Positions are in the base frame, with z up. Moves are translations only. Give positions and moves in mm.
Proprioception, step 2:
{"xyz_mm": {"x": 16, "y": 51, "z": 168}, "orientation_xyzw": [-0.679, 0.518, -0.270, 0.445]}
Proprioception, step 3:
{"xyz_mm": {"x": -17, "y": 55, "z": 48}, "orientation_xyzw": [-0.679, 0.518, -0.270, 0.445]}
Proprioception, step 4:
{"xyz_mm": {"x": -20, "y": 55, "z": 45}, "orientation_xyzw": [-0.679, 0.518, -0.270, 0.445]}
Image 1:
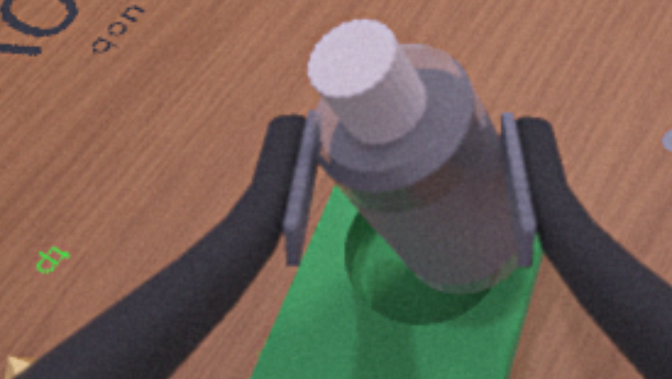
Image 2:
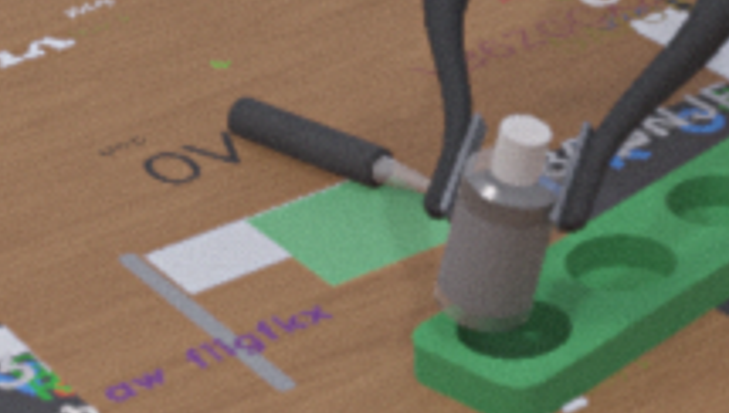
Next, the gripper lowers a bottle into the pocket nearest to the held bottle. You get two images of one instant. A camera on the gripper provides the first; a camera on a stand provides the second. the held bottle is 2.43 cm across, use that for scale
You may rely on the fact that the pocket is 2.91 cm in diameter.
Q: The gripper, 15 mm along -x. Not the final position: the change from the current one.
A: {"x": -15, "y": 0, "z": 0}

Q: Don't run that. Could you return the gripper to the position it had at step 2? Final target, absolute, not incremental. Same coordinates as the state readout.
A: {"x": 16, "y": 51, "z": 168}
